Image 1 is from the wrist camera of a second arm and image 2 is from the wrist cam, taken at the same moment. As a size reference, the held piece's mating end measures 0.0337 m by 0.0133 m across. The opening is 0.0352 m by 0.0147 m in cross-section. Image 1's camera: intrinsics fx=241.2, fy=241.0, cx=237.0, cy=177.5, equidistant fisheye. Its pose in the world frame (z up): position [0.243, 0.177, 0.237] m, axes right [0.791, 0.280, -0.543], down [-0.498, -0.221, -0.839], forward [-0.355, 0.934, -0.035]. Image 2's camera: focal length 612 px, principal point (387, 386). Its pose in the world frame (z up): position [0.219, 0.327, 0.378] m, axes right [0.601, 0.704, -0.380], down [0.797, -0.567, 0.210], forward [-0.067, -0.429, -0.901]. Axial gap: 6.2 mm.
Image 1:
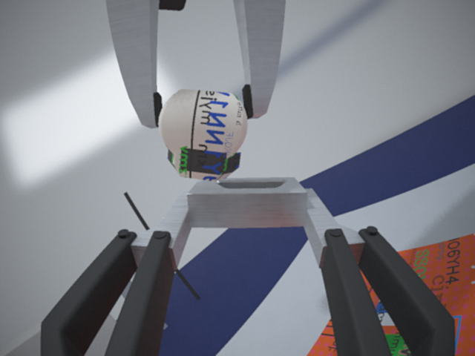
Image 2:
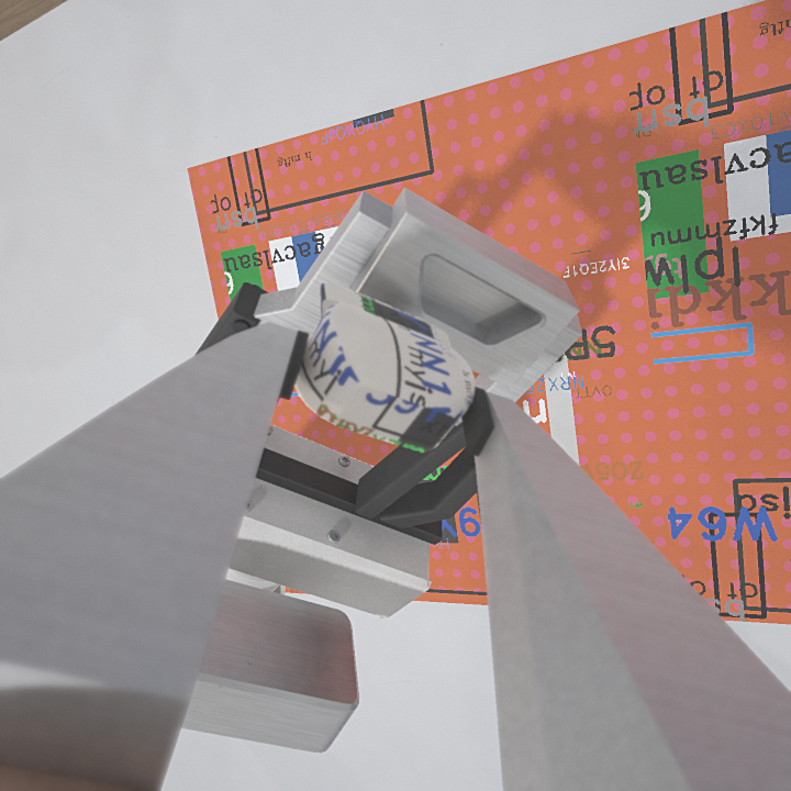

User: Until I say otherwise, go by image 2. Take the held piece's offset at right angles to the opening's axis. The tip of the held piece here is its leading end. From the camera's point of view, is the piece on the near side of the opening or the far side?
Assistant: The near side.
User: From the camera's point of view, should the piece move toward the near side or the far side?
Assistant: Toward the far side.
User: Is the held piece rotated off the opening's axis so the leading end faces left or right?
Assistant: left
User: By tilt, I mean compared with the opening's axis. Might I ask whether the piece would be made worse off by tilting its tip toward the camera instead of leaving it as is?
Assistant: Yes
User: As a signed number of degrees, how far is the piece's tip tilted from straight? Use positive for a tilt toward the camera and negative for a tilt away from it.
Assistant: +4°
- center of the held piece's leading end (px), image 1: (199, 177)
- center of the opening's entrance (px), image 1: (251, 183)
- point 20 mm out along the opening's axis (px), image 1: (250, 142)
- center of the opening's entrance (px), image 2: (472, 310)
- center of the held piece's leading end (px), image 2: (372, 316)
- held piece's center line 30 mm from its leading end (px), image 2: (390, 398)
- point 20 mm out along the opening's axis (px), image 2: (483, 355)
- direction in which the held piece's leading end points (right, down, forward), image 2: [-0.15, -0.65, 0.75]
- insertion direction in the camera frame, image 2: [-0.01, -0.61, 0.79]
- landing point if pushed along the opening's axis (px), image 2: (372, 303)
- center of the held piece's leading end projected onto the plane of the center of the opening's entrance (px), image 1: (200, 190)
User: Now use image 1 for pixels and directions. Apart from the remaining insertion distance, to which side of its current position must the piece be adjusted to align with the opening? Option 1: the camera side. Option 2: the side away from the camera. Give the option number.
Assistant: 2
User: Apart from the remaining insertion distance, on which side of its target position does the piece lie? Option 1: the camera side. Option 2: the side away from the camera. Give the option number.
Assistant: 1
